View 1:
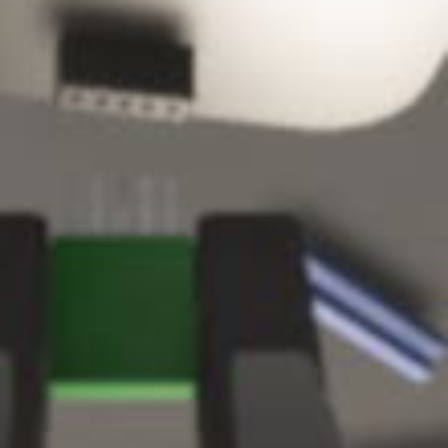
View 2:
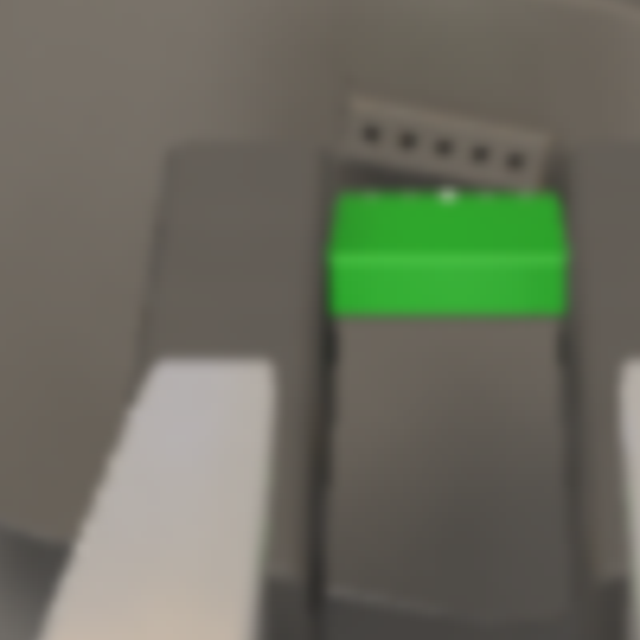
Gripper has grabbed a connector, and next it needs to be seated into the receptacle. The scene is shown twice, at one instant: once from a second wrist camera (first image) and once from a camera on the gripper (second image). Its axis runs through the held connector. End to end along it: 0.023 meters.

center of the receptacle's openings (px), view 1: (124, 104)
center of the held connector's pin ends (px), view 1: (122, 180)
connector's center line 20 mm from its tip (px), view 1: (122, 361)
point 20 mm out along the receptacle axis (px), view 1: (125, 272)
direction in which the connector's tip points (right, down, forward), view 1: [0.00, -0.79, 0.61]
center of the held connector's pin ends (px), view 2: (448, 198)
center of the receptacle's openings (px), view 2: (443, 149)
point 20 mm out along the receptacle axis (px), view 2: (443, 214)
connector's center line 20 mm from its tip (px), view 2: (448, 273)
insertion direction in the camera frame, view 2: [0.00, -0.08, 1.00]
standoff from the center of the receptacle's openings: 10.1 mm
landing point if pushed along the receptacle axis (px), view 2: (448, 166)
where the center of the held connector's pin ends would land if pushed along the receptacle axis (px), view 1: (122, 97)

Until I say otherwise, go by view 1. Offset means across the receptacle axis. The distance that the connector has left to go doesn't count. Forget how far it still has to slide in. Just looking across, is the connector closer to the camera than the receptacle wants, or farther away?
closer

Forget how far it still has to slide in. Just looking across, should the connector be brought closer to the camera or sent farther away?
farther away

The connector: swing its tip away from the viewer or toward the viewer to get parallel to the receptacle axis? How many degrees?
0°

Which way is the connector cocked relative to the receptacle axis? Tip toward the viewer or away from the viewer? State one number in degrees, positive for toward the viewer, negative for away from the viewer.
0

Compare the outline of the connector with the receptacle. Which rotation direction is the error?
Counterclockwise
